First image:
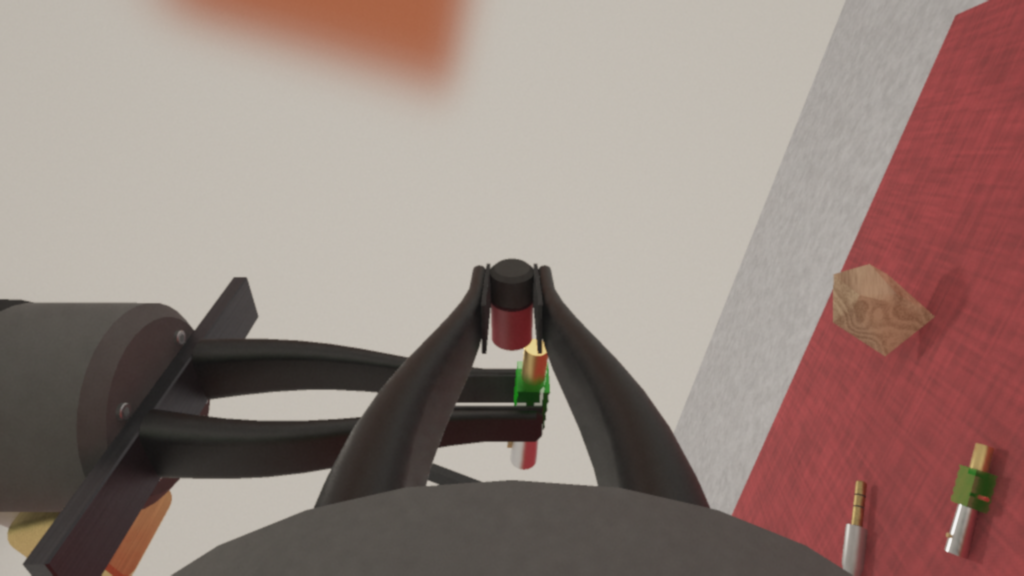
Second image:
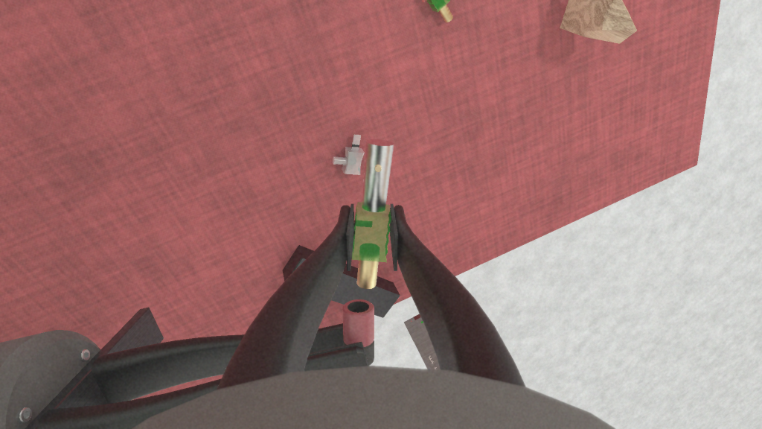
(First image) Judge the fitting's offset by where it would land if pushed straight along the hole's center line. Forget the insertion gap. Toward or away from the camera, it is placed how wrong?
Too far away from the camera

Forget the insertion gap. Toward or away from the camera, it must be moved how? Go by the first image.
Toward the camera

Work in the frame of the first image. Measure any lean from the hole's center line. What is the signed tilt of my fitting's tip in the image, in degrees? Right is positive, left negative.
4°

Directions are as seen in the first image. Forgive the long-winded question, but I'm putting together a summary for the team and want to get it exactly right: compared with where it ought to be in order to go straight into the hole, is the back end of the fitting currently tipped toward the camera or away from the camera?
Away

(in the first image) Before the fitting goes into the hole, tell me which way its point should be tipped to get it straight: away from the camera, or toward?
Away

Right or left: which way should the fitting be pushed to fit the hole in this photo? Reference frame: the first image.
It should be pushed to the left.

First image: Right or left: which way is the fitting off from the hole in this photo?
It's off to the right.
